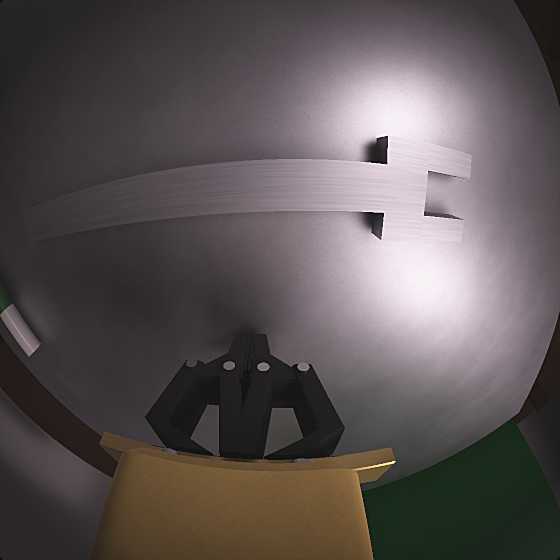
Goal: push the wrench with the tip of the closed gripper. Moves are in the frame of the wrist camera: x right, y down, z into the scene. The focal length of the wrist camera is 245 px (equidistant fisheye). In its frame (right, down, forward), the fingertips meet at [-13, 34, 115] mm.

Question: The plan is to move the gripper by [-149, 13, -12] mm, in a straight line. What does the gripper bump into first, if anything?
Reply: Nothing

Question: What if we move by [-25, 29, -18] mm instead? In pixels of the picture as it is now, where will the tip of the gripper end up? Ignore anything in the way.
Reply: [197, 416]

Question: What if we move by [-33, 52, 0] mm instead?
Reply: [197, 431]
